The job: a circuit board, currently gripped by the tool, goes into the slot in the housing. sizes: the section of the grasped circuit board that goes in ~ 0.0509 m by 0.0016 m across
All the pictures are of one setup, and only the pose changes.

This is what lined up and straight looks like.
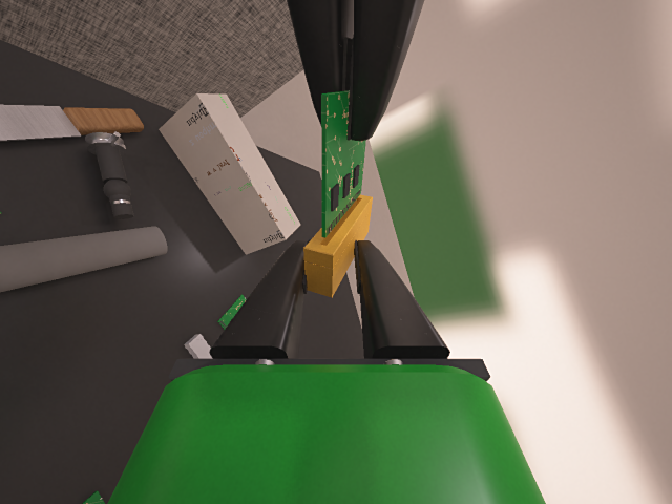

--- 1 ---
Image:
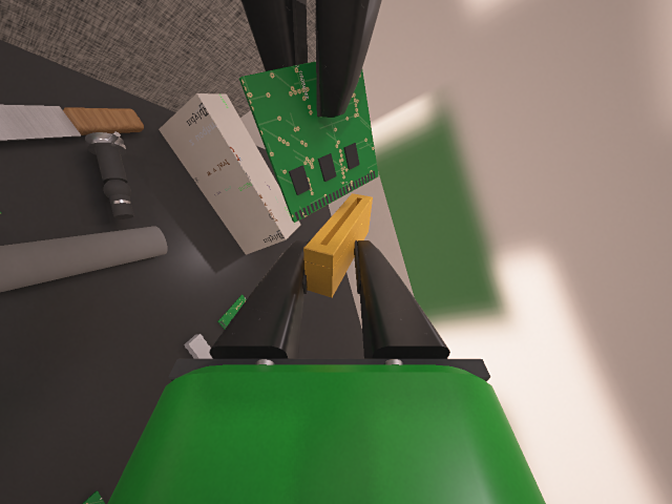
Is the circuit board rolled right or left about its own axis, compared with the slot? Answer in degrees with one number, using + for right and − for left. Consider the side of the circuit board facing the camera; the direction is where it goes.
-28

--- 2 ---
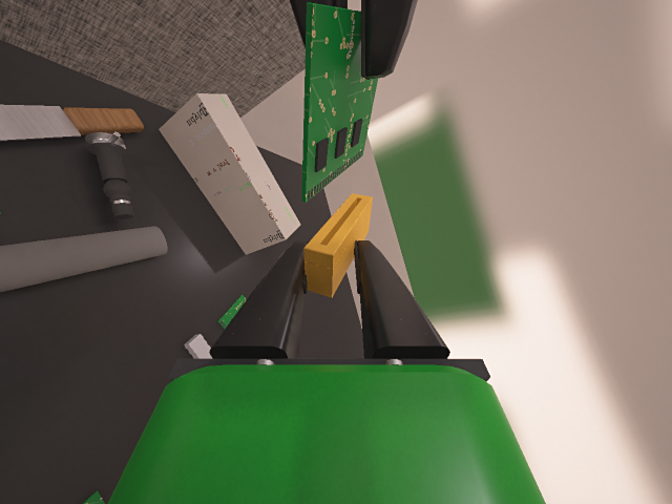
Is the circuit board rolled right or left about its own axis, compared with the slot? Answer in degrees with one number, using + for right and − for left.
-6

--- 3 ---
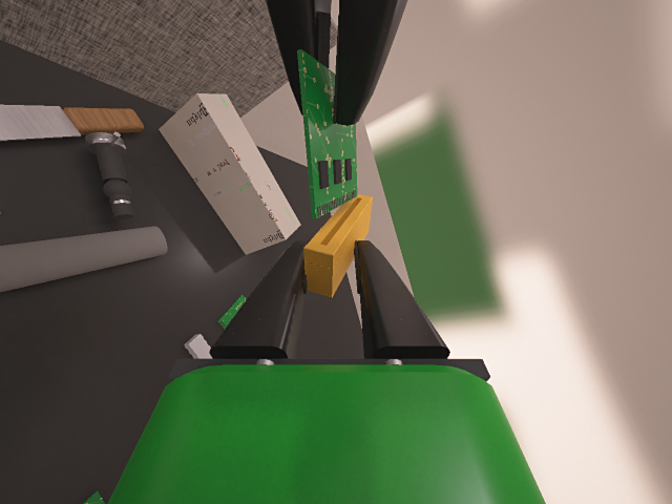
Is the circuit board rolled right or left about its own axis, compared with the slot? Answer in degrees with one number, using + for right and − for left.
0

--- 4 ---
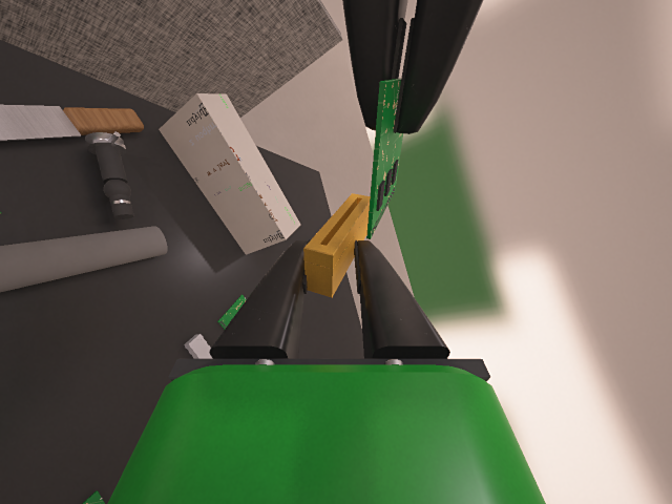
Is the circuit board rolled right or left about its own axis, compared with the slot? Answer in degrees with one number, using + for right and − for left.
0

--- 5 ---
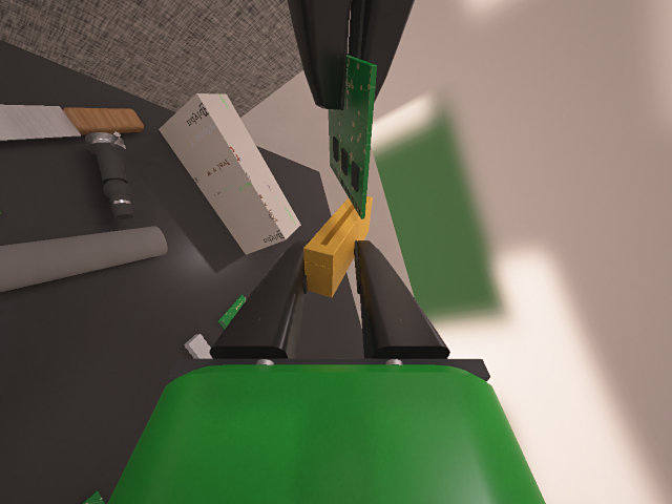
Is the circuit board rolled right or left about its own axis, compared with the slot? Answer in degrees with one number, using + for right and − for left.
+37

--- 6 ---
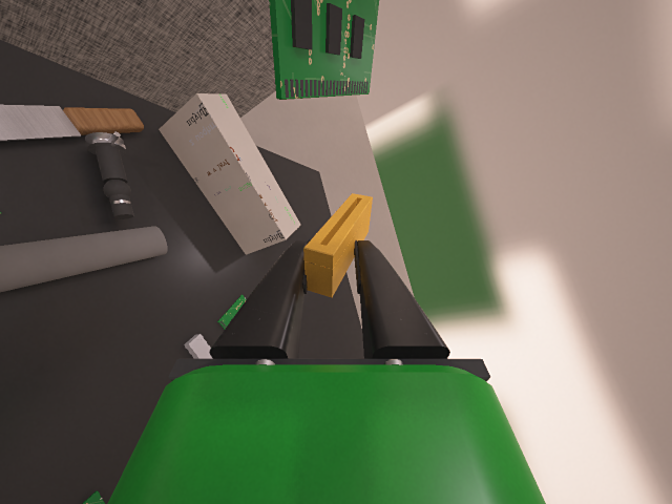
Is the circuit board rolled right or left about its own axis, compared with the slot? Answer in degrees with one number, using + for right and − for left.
-9

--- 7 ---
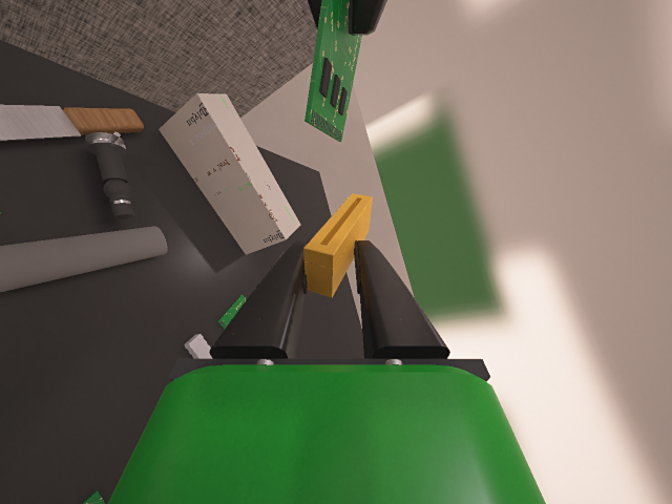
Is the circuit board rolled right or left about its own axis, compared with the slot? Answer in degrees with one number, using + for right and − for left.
+6
